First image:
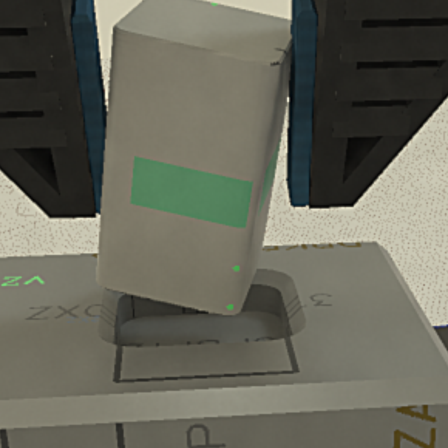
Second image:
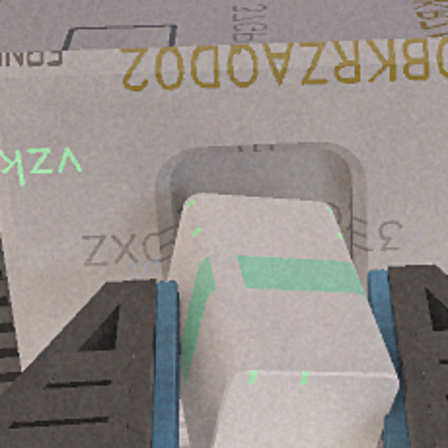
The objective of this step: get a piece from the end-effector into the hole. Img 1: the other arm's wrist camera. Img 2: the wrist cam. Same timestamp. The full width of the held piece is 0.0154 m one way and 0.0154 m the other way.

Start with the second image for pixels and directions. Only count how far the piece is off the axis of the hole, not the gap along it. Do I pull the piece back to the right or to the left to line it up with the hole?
right
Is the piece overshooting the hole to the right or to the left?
left
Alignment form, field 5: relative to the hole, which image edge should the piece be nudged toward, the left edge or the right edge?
Right edge
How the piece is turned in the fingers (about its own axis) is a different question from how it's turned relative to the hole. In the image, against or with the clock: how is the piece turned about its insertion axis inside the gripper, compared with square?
with the clock
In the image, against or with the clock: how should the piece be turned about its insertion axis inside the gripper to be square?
against the clock
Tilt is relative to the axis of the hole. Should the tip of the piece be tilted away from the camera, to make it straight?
Yes
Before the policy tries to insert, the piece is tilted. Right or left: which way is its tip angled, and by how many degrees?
Left, 9 degrees
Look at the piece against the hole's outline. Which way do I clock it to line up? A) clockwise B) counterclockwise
B
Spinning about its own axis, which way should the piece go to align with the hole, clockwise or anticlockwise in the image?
It should go anticlockwise.
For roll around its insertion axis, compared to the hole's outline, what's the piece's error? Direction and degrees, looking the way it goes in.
Clockwise 14°
